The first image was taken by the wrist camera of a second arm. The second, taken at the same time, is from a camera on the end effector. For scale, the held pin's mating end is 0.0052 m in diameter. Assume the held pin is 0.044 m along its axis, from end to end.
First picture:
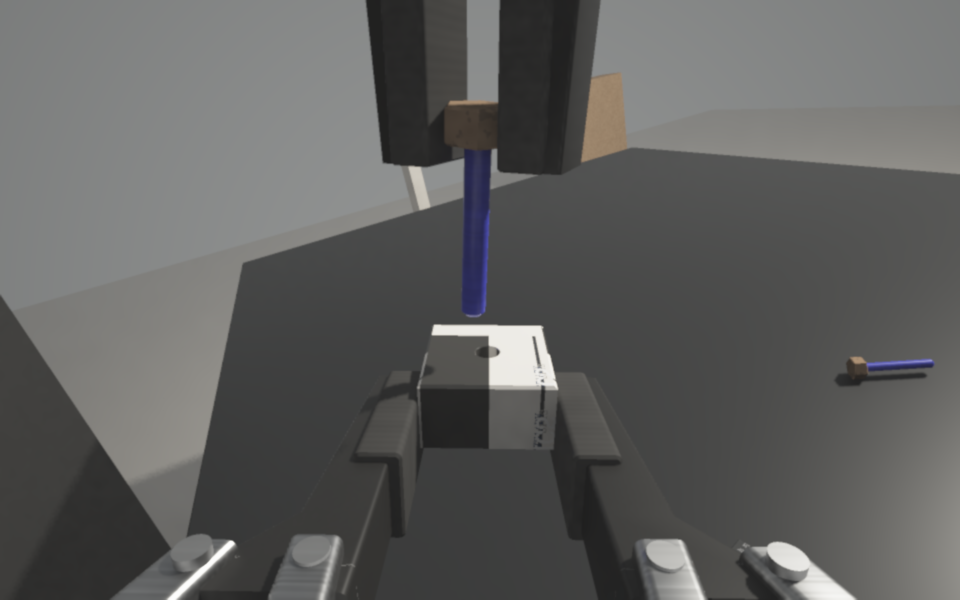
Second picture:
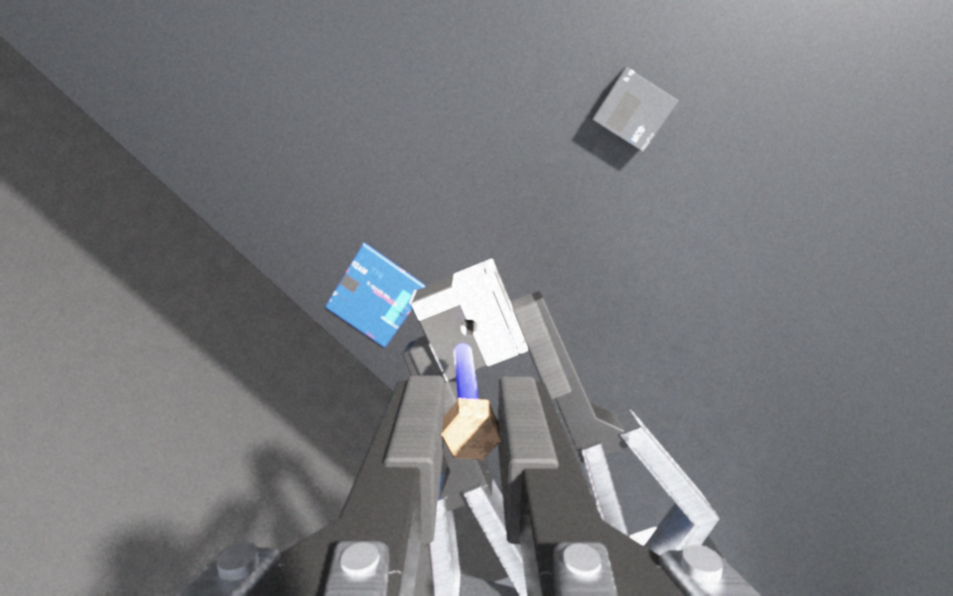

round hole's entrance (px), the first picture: (487, 351)
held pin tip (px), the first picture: (473, 313)
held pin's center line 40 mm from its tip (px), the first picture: (478, 124)
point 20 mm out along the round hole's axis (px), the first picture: (488, 271)
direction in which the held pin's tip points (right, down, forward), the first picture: [-0.03, 0.88, 0.48]
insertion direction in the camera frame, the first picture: [0.00, 0.92, 0.38]
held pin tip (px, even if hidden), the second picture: (462, 350)
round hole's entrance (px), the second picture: (469, 327)
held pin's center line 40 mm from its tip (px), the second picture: (471, 428)
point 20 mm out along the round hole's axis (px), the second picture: (469, 350)
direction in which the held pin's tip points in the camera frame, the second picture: [-0.08, -0.35, 0.93]
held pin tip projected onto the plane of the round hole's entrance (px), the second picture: (463, 337)
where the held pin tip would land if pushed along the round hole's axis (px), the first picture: (473, 356)
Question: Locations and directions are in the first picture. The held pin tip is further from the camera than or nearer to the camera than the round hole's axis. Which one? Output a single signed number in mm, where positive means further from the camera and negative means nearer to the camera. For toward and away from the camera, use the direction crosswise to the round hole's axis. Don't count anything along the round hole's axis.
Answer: -2.5
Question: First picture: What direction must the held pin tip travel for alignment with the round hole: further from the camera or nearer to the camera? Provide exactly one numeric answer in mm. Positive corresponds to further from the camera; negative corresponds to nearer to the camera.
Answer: 2.5
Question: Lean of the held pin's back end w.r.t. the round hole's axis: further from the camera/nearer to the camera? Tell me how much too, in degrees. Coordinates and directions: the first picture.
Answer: nearer, 6°
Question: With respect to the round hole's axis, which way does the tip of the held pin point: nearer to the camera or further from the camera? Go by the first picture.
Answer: further
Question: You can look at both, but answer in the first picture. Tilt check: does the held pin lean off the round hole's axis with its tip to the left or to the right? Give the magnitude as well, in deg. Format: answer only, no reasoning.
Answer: left, 2°
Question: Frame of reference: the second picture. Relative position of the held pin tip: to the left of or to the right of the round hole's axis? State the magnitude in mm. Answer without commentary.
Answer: left, 2.0 mm
